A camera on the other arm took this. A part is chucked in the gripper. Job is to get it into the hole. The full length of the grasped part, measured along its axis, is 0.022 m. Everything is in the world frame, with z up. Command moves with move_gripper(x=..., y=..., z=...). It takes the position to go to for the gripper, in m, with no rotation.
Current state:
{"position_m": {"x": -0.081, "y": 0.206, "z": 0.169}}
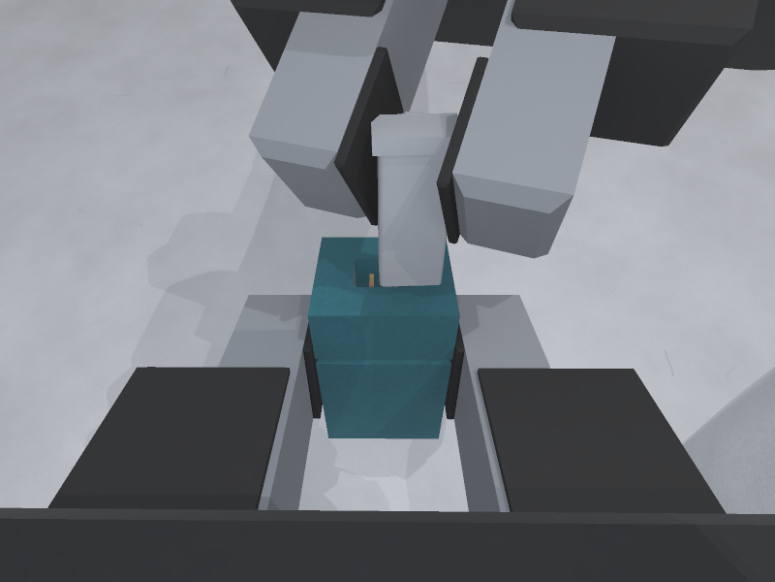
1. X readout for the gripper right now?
-0.081
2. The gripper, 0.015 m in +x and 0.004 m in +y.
move_gripper(x=-0.066, y=0.210, z=0.169)
